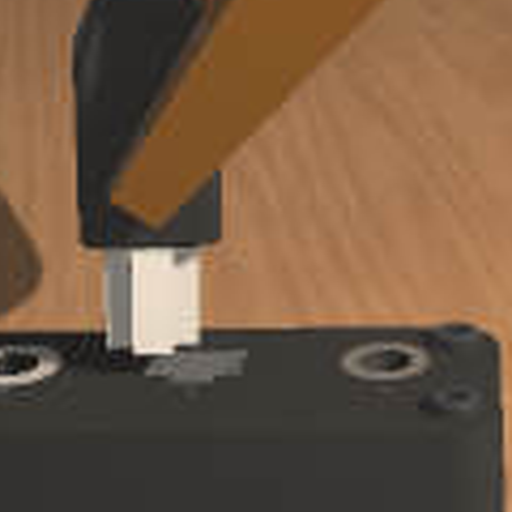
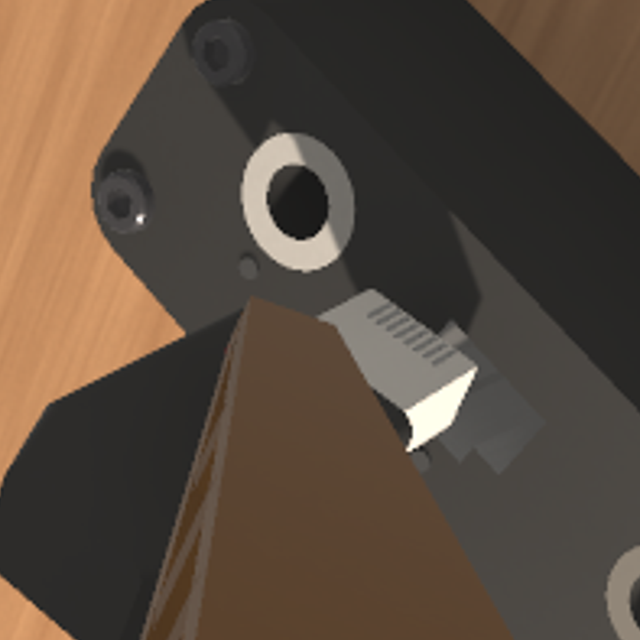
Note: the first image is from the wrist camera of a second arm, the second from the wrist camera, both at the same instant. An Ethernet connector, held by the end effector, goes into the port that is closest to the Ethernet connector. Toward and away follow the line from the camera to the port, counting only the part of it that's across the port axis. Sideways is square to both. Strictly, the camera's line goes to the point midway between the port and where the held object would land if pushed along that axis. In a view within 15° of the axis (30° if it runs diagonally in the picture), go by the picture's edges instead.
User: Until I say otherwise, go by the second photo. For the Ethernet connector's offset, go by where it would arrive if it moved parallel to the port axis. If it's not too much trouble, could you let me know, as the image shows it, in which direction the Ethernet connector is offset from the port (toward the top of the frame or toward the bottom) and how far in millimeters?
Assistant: Toward the top of the frame, 5.4 mm
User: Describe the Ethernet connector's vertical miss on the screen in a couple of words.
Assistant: Too far up
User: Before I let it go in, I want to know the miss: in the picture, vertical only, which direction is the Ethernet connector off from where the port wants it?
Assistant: Up
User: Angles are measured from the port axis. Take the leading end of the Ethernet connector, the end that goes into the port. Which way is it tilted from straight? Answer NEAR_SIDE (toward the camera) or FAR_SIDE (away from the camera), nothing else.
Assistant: NEAR_SIDE
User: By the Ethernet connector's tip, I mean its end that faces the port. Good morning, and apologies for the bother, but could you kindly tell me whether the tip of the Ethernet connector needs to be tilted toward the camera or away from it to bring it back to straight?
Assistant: Away
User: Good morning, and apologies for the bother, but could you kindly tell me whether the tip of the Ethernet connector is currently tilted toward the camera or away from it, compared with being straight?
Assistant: Toward
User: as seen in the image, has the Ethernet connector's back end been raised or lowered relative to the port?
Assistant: it's been lowered.
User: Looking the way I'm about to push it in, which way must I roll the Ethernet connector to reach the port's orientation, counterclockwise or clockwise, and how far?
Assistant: Clockwise, 11.1°.
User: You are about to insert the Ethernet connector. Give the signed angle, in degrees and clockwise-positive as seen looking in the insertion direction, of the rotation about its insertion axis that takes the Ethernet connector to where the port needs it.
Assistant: +11.1°
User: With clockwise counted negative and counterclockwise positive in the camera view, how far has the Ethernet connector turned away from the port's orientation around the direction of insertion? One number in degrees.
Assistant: +11.1°
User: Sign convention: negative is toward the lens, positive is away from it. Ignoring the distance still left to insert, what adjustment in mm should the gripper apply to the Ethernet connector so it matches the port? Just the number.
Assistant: -1.7
